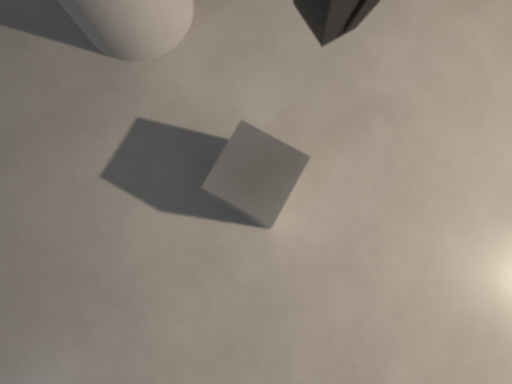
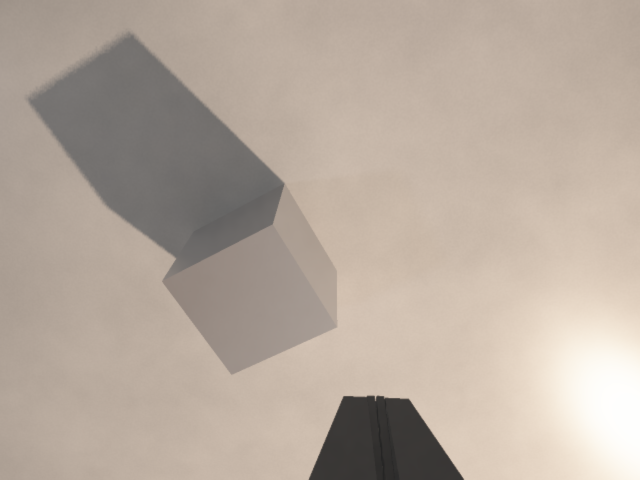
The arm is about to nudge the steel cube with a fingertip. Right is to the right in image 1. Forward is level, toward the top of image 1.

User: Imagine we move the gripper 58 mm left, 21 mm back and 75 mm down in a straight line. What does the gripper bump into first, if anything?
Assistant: Nothing
